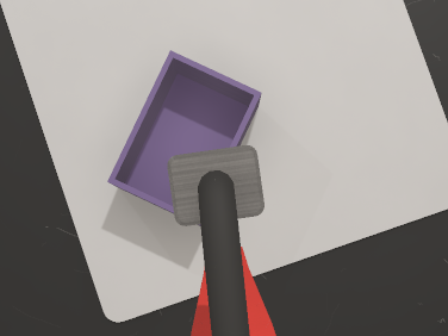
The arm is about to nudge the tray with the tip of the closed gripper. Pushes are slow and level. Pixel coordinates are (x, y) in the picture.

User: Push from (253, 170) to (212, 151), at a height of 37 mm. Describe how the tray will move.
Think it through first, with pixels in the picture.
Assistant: In the picture, it goes mostly left.
The center of mass is at (187, 143). Projected to the push's height, it's at (185, 139).
The push's line passes through the center of mass.
Pushing left, through the center of mass, slides it with almost no turn.
Answer: It slides along with almost no turn.
